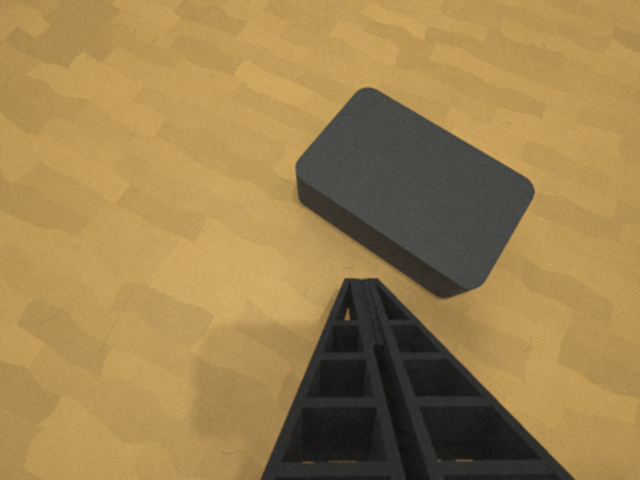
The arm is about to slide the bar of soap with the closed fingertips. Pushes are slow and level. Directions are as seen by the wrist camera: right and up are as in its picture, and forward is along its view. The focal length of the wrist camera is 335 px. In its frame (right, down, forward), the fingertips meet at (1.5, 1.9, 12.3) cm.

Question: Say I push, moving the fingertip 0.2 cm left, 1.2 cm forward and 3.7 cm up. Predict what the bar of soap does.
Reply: It slides, and turns clockwise by about 20° (seen from above).

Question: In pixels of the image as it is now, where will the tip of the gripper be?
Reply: (352, 193)

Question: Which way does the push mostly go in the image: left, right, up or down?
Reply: up

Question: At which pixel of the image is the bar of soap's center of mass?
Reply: (406, 191)

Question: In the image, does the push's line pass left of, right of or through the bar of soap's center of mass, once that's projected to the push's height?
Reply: Left of it
